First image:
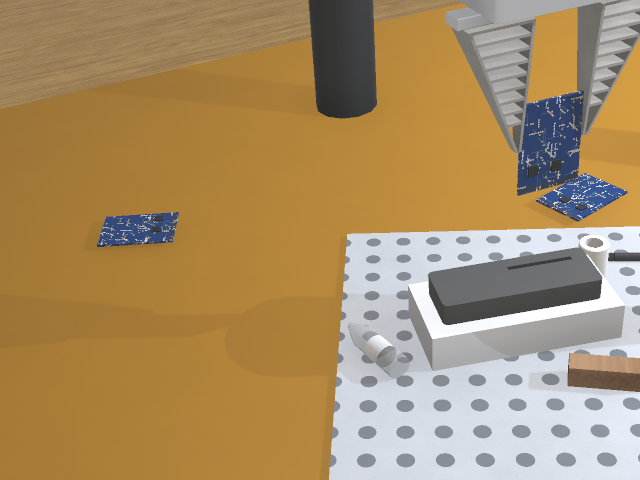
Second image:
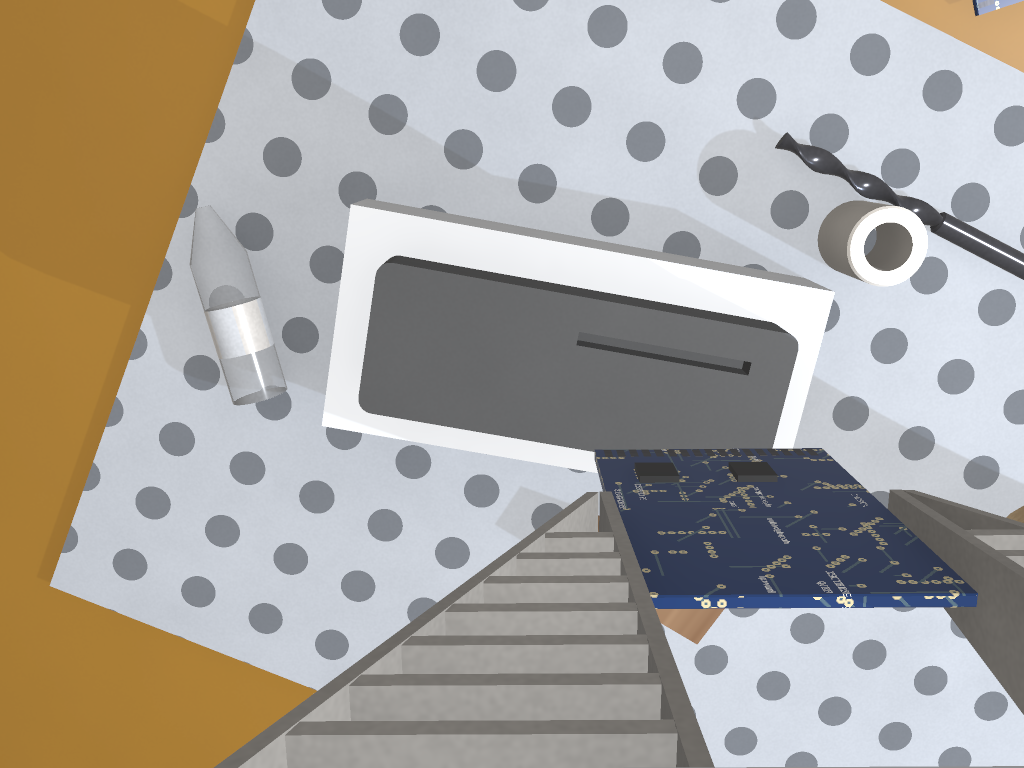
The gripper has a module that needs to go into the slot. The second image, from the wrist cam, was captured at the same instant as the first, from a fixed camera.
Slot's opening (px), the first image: (539, 263)
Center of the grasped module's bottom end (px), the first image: (547, 187)
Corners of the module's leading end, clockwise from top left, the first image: (516, 194), (576, 178), (577, 179), (518, 196)
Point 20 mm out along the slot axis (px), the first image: (541, 233)
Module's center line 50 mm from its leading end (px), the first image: (551, 101)
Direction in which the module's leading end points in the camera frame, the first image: [0.08, 0.84, 0.53]
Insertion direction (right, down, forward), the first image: [0.07, 0.83, 0.55]
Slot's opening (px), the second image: (664, 353)
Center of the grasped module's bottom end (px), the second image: (707, 453)
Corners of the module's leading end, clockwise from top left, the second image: (594, 449), (821, 447), (820, 457), (594, 458)
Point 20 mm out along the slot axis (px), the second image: (679, 376)
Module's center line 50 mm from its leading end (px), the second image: (800, 594)
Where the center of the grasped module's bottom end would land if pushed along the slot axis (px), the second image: (659, 374)
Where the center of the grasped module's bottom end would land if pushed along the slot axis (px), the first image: (542, 267)
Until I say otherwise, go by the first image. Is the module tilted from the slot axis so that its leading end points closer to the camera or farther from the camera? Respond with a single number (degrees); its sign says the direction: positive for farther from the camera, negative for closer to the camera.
-1
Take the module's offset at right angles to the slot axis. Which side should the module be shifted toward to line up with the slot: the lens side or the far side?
the far side
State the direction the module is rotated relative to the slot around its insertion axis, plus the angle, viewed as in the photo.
counterclockwise, 11°
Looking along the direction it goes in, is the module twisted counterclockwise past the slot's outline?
Yes.
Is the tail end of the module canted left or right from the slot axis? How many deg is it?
Left, 1°
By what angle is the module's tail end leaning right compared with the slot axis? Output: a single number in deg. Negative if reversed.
-1
